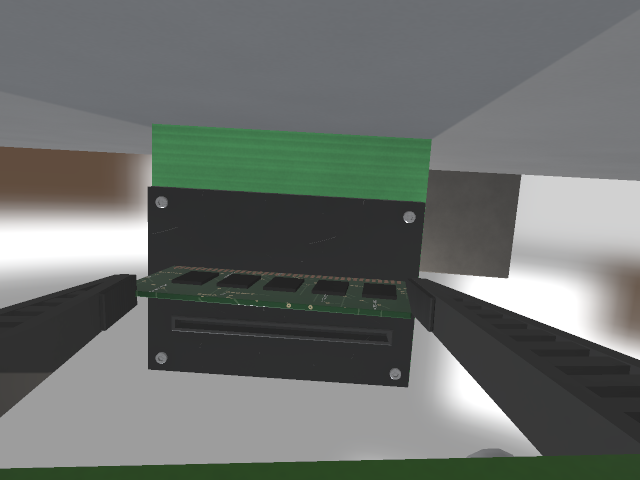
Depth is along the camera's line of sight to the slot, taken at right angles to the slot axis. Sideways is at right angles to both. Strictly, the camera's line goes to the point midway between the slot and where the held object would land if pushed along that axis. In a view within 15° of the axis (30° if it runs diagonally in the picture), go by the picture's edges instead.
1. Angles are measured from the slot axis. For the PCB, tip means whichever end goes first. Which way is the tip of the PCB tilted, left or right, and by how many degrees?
Right, 7 degrees
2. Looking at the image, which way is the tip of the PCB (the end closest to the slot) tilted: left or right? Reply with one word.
right
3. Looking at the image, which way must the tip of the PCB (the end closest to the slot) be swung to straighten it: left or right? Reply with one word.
left
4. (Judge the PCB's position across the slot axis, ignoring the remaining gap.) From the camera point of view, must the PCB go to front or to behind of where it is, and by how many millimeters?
To behind, 24 mm
